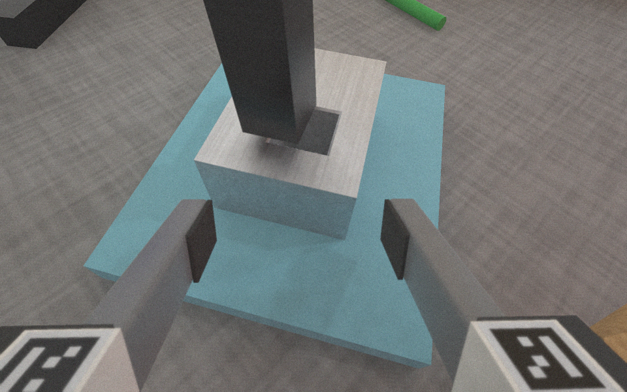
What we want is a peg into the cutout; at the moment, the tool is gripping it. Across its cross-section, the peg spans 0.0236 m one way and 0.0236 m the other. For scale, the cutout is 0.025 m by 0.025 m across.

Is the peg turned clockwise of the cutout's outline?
Yes.

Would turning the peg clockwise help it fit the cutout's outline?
No.

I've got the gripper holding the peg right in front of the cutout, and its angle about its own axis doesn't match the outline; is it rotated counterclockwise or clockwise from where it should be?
It's rotated 4° clockwise from where it should be.

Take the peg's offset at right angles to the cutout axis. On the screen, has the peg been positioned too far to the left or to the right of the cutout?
It has been positioned too far to the left.

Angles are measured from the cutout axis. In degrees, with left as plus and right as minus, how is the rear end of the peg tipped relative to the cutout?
+4°

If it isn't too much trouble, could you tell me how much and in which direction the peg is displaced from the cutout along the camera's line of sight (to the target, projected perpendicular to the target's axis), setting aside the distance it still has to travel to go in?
1 mm toward the camera

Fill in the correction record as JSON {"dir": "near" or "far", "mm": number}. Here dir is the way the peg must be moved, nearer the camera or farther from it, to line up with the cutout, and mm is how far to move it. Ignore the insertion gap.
{"dir": "far", "mm": 1}
